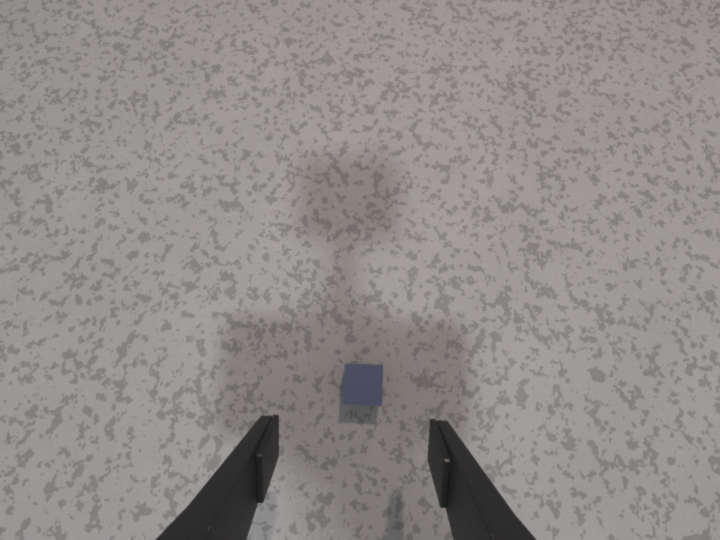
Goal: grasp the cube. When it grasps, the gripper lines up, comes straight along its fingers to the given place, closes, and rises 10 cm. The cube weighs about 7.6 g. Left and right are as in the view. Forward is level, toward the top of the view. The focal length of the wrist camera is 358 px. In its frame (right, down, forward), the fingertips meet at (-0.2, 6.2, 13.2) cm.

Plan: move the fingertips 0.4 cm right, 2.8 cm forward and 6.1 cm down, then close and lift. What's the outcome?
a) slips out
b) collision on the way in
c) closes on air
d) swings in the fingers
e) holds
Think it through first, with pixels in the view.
Open fingertips: (312, 362) and (411, 365)
Their height above the table: 1.1 cm
Way in: clear.
The fingers overlap it by 1.4 cm from their tips.
Width at the pads: 1.9 cm
Once gripped, the pads press on it head-on.
Weight: about 7.6 g
Center of mass: (362, 383)
The pads can hold that.
Answer: e
